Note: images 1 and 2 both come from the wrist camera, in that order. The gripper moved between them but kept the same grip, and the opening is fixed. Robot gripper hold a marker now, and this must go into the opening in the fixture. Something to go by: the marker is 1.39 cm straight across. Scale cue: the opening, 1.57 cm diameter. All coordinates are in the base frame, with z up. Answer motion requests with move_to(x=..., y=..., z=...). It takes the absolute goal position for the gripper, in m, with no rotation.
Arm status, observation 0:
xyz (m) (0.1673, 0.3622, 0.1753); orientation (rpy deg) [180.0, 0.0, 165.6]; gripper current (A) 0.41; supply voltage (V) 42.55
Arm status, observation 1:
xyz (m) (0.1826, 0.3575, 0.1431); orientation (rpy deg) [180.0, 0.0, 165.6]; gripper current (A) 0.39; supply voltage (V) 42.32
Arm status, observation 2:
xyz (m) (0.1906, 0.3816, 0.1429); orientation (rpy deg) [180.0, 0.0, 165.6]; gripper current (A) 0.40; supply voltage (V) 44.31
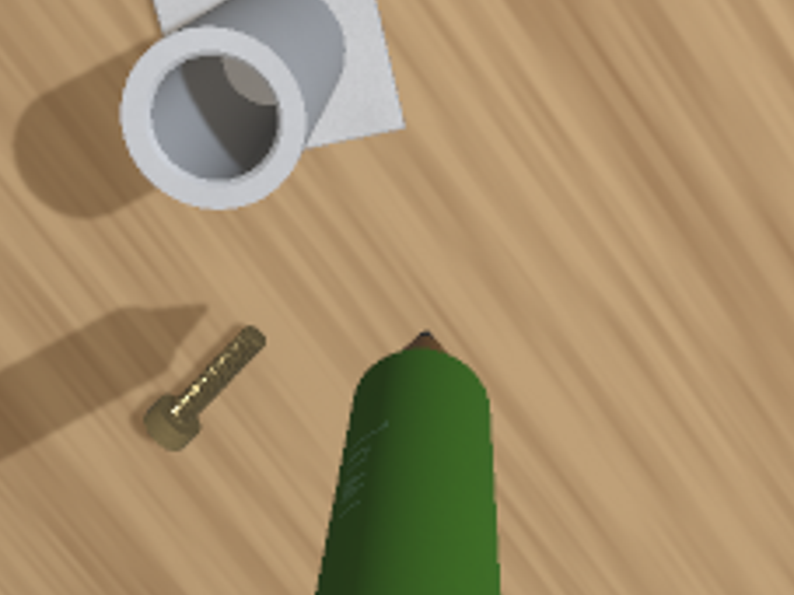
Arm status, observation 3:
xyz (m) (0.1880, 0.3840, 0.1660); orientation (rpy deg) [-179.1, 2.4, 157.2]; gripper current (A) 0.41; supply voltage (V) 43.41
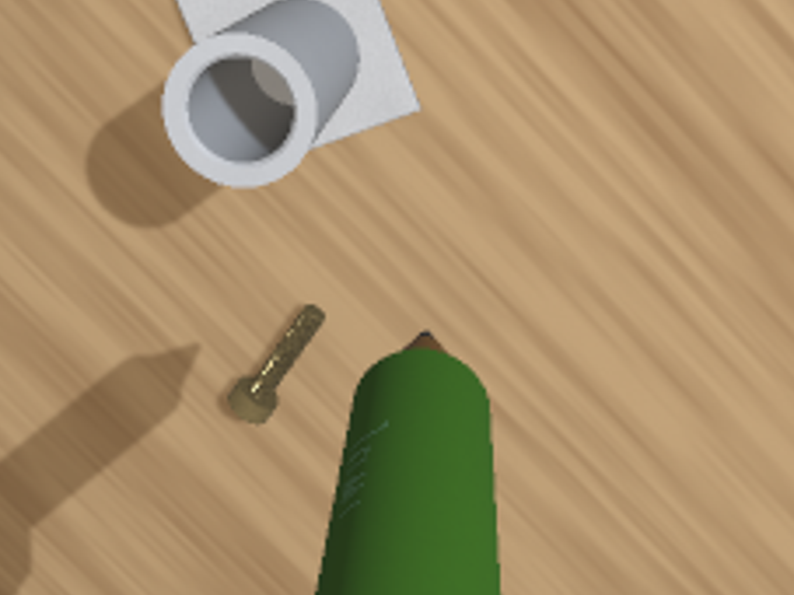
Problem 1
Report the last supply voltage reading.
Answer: 43.41 V
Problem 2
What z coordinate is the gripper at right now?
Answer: 0.1660
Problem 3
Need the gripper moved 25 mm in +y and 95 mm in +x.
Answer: move_to(x=0.2830, y=0.4090, z=0.1660)
